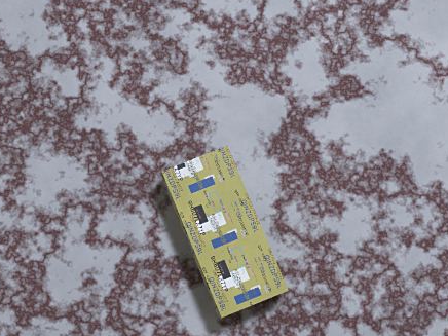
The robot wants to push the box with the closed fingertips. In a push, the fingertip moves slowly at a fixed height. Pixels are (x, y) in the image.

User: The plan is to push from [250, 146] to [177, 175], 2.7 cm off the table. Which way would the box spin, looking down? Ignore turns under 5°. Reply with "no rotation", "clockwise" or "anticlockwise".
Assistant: anticlockwise
